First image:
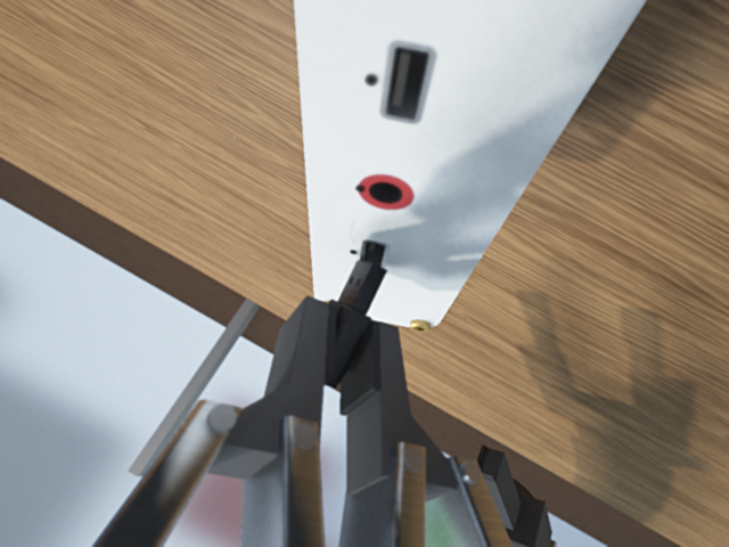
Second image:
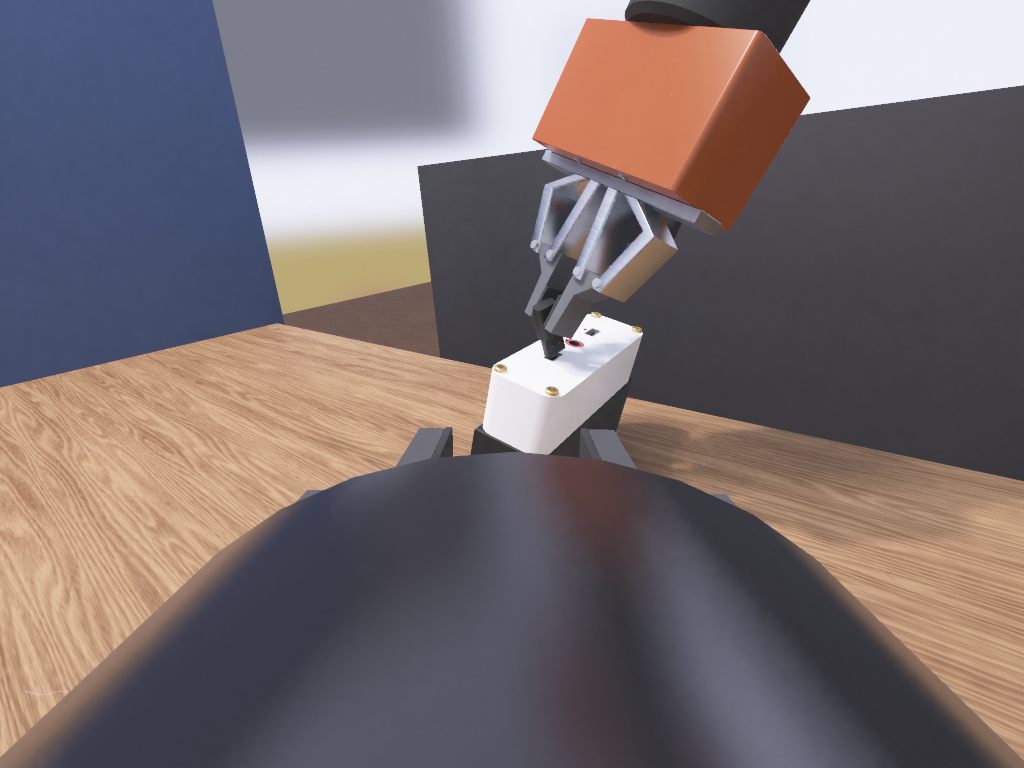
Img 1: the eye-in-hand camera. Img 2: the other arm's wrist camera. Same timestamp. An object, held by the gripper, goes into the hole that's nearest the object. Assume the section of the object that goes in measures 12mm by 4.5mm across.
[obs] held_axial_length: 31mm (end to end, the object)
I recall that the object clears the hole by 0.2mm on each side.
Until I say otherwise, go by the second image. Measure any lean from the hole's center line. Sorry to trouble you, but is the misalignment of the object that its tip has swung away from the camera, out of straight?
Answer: Yes
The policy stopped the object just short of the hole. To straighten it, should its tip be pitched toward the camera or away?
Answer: Its tip should be pitched toward the camera.
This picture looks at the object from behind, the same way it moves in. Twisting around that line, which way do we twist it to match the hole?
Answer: Counterclockwise.
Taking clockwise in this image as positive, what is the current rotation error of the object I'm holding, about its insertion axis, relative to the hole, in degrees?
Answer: +25°
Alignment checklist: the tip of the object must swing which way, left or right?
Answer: left
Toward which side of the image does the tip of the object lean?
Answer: Right
